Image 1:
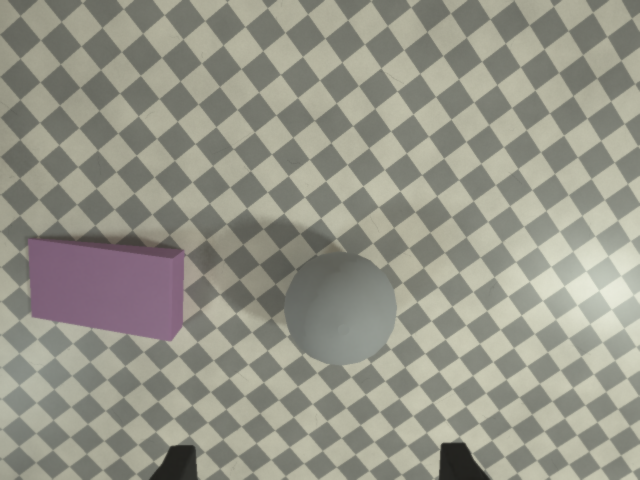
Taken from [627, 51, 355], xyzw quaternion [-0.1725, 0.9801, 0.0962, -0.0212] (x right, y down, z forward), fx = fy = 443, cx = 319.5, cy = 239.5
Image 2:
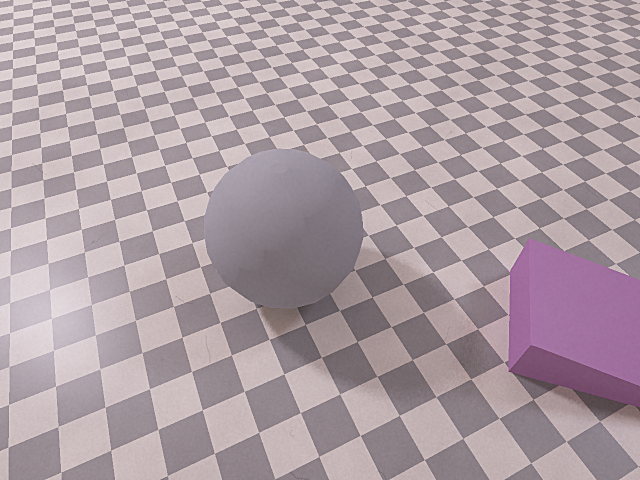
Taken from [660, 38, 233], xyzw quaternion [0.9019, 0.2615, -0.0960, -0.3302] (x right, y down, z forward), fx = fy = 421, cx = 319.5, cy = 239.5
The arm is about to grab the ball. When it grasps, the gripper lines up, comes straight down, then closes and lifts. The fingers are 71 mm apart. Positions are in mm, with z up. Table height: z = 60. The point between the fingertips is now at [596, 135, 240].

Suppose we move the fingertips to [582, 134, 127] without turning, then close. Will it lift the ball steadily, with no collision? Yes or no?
No

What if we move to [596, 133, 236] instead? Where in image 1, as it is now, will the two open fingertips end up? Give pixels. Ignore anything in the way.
[203, 449] and [438, 446]

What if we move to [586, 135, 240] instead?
[228, 474] and [469, 471]
